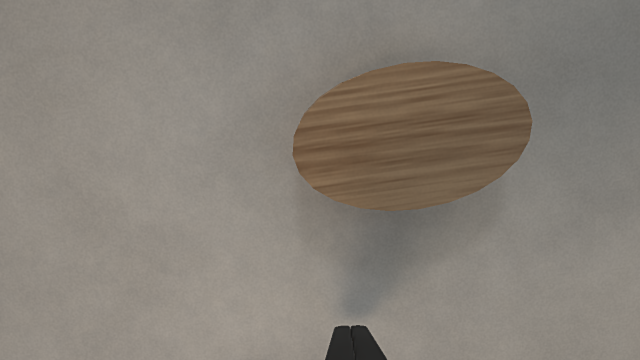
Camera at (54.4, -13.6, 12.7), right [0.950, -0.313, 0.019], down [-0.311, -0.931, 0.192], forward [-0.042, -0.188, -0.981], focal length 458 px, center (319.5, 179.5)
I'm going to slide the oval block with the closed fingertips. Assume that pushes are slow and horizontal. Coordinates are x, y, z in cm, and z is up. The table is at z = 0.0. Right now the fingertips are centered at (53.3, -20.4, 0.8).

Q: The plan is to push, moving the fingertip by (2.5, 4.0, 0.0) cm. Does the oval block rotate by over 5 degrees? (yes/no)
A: no
